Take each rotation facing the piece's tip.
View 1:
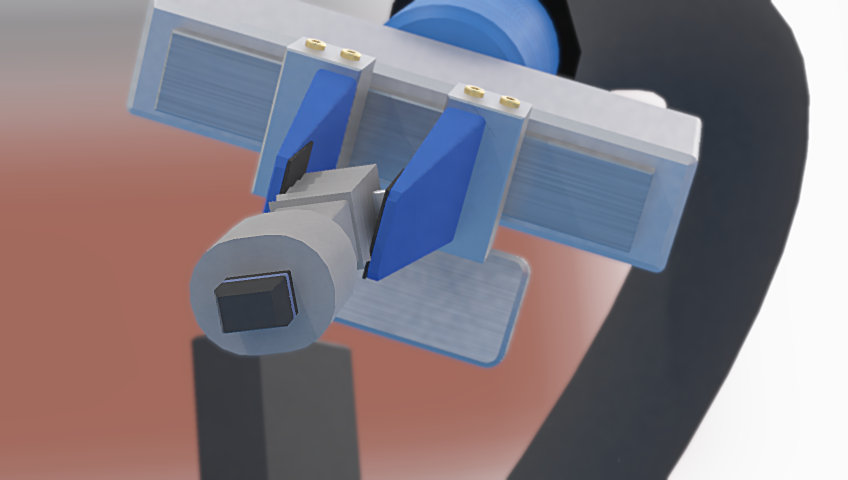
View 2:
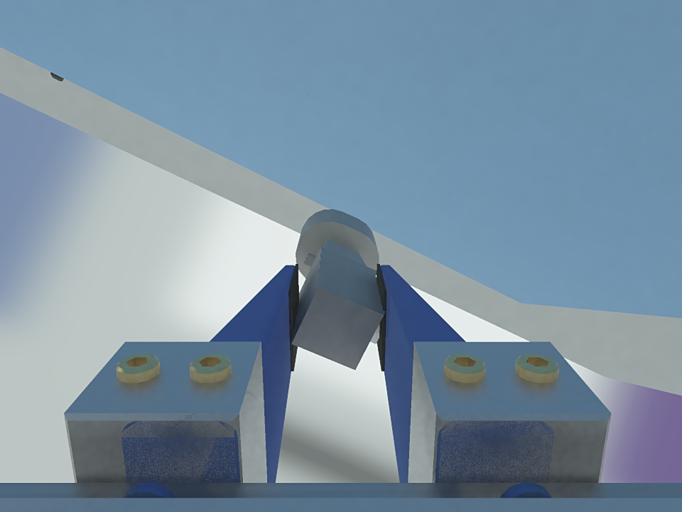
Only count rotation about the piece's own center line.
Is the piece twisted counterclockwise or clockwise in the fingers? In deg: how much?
24 degrees counterclockwise

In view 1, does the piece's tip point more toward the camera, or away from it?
toward
